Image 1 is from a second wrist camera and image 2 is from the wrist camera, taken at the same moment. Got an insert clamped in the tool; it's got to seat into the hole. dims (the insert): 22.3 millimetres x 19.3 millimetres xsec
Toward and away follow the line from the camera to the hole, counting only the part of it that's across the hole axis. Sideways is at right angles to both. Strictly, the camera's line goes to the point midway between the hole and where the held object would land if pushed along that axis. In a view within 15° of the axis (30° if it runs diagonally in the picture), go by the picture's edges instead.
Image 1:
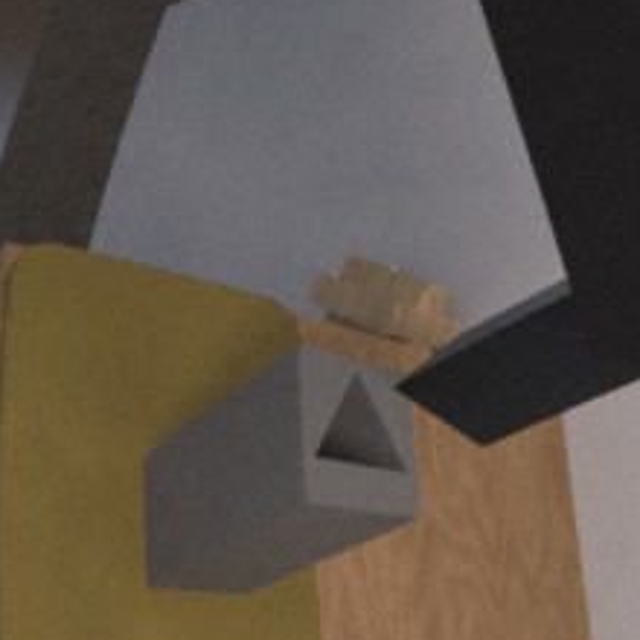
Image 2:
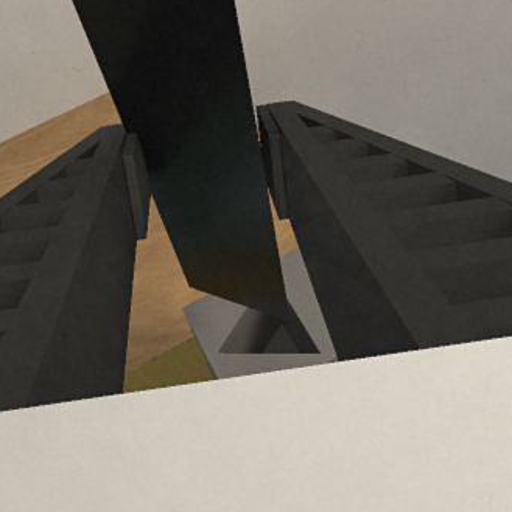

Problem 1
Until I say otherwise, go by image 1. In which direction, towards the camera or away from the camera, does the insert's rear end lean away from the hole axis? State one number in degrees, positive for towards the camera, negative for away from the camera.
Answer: 0.4
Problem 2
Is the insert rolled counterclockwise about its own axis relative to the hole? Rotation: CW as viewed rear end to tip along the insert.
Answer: no
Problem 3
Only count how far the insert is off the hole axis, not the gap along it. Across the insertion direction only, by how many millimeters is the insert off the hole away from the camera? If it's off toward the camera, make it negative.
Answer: +2.0 mm
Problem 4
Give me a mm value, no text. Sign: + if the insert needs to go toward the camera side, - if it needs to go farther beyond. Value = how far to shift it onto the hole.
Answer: 2.0
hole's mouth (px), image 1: (360, 433)
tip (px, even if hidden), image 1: (442, 391)
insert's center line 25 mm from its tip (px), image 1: (543, 340)
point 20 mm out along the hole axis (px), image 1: (429, 396)
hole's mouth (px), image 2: (269, 324)
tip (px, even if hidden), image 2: (251, 278)
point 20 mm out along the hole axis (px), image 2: (259, 286)
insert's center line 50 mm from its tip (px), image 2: (215, 136)
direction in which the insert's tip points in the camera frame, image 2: [0.13, 0.57, 0.81]
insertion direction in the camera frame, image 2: [0.13, 0.57, 0.81]
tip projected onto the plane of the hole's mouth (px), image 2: (262, 320)
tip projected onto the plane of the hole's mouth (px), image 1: (367, 430)
